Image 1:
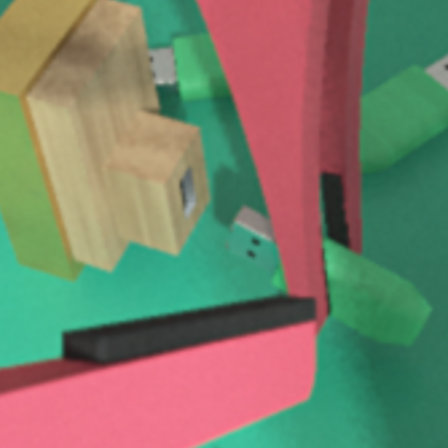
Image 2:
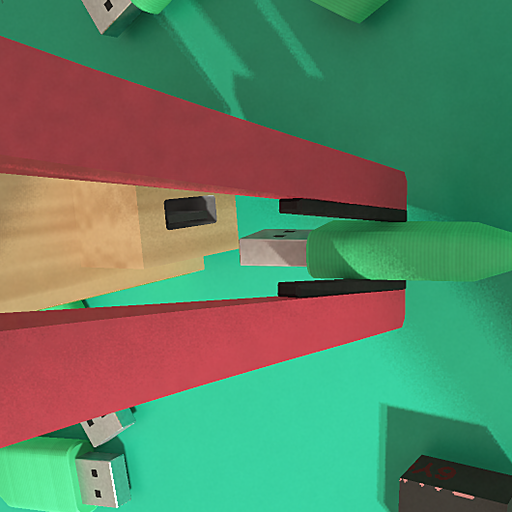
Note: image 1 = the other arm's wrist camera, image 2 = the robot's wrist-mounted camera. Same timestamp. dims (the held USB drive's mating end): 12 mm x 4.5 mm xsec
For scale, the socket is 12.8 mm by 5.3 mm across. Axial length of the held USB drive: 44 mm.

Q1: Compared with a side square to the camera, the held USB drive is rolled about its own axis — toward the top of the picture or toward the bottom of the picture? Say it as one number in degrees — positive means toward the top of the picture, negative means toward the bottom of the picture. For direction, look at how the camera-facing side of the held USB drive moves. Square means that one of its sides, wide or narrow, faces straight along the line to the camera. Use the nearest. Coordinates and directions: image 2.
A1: -10
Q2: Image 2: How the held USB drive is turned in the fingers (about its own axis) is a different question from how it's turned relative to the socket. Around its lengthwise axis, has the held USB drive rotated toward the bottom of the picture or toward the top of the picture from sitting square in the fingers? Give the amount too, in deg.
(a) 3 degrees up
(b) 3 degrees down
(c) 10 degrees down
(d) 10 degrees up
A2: c
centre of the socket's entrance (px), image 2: (191, 211)
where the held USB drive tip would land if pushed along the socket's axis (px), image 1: (175, 208)
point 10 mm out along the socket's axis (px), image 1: (230, 205)
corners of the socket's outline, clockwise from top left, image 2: (163, 199), (214, 194), (217, 222), (166, 230)
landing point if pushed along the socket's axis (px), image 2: (189, 245)
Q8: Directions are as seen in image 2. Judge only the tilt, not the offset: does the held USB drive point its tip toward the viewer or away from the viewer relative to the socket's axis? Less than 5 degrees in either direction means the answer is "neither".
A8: toward
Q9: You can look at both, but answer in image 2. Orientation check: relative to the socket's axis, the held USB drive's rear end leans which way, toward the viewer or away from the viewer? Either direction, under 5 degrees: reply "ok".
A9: away
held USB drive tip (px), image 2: (252, 246)
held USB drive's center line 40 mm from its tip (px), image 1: (404, 318)
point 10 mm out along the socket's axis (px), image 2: (237, 211)
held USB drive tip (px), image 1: (234, 226)
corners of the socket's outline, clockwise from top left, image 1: (190, 164), (196, 201), (186, 219), (179, 182)
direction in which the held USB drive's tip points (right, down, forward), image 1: [-0.88, -0.47, 0.03]
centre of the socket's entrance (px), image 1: (188, 192)
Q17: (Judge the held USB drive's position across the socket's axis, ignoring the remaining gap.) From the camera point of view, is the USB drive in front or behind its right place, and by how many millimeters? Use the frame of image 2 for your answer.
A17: In front, 0.7 mm
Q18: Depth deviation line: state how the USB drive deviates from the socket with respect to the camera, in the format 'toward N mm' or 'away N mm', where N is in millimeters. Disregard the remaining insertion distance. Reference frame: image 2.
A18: toward 0.7 mm
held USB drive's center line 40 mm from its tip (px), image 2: (487, 250)
